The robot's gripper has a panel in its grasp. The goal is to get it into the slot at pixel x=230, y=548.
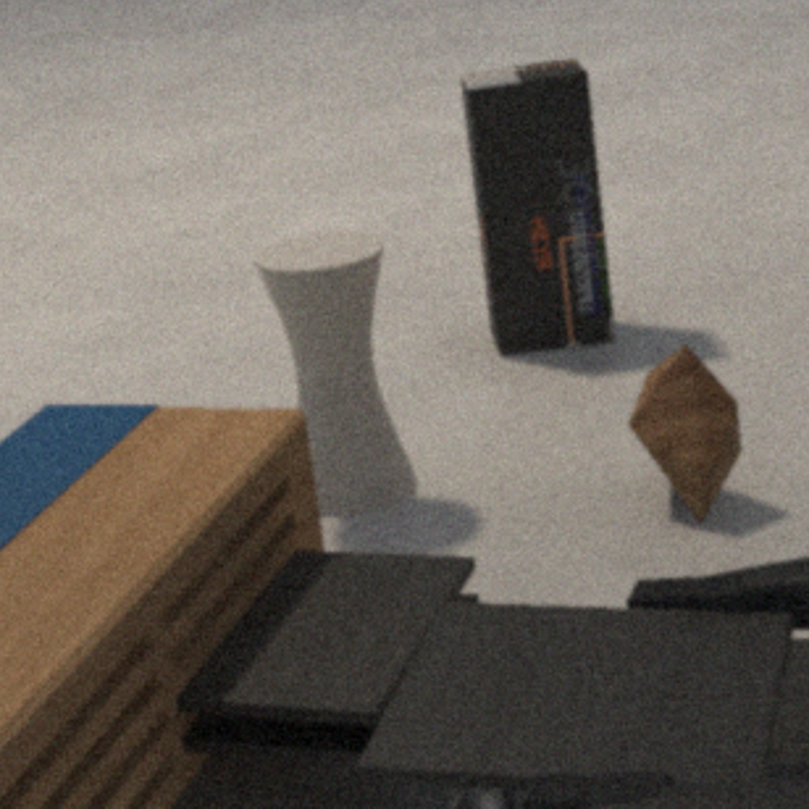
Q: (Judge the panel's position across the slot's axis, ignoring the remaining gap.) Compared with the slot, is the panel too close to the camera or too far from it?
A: Too close
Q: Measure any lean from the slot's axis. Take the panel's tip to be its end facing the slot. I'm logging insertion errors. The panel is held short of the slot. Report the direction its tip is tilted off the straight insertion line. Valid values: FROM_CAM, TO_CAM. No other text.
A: TO_CAM
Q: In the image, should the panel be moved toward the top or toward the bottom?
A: Top
